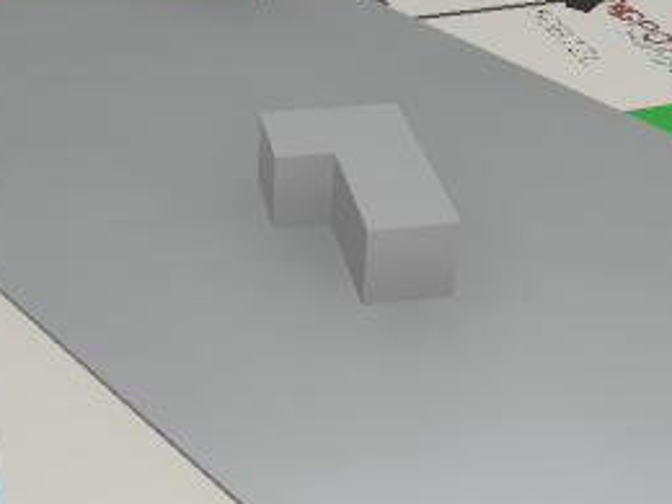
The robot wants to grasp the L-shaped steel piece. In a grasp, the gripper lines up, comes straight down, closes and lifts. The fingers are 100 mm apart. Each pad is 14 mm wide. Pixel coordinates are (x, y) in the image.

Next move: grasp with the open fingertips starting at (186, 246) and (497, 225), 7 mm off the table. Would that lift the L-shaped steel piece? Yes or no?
Yes
